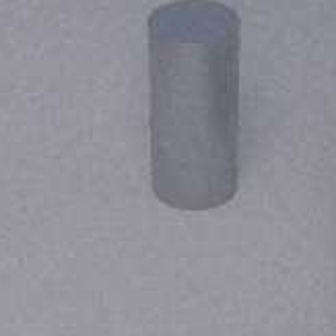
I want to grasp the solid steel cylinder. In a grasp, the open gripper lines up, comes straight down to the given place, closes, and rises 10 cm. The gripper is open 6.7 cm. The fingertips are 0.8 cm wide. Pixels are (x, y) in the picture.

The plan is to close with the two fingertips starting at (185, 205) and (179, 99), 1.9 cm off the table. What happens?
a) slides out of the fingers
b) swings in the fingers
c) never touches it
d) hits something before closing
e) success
e
